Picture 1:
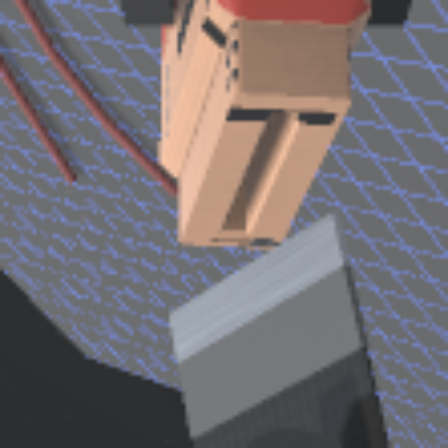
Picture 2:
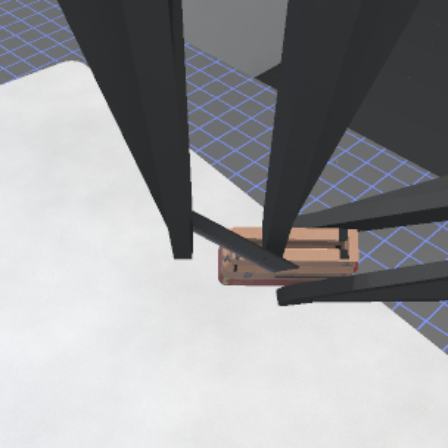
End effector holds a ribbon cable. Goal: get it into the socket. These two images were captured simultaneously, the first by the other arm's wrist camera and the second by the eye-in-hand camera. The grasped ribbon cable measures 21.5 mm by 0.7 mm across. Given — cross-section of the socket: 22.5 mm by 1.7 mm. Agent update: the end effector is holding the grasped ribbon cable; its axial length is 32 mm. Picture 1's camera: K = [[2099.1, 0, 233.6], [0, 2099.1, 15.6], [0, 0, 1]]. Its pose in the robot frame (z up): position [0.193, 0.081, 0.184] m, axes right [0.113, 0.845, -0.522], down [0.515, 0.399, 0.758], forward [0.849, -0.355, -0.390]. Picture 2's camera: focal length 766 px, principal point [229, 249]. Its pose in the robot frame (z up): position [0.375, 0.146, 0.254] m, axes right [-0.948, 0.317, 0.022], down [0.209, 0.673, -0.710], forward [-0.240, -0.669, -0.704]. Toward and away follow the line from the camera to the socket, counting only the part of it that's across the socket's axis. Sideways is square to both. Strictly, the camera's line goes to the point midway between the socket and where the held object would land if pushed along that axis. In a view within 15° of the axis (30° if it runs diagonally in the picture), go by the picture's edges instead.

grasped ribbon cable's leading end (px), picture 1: [249, 266]
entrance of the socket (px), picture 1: [258, 177]
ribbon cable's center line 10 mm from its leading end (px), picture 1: [275, 395]
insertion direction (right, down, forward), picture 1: [-0.01, -0.90, 0.43]
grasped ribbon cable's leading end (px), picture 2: [228, 249]
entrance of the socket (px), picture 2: [295, 244]
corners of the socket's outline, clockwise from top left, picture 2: [245, 239], [345, 241], [345, 248], [245, 247]
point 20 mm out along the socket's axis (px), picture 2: [313, 220]
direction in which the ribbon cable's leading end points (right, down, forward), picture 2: [-0.10, 0.05, 0.99]
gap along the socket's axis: 1.1 mm
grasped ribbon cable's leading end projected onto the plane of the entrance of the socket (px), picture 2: [228, 250]
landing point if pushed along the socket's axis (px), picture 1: [249, 251]

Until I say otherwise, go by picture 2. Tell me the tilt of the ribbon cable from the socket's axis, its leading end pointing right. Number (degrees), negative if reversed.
-5

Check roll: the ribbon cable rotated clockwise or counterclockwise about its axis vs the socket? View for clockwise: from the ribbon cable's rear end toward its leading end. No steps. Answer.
clockwise

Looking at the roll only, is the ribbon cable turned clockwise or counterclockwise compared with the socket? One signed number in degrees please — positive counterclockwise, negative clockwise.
-26

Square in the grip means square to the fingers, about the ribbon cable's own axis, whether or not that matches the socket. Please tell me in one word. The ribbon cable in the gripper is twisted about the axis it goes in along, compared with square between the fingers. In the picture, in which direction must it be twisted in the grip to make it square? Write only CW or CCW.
CCW

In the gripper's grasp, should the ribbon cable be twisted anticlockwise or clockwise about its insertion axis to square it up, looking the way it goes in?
Anticlockwise

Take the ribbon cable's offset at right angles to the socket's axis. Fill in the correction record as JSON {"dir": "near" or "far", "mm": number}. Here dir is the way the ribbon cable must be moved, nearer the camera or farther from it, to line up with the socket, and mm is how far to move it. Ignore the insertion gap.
{"dir": "far", "mm": 8.9}

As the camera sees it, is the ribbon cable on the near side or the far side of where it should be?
the near side

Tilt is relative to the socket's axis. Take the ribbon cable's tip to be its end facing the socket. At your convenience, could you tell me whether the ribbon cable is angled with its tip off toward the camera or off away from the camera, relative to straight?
Away

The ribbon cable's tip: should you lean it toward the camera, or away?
toward

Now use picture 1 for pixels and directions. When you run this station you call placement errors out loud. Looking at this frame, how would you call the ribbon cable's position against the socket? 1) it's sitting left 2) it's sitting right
1

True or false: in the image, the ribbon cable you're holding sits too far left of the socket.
True
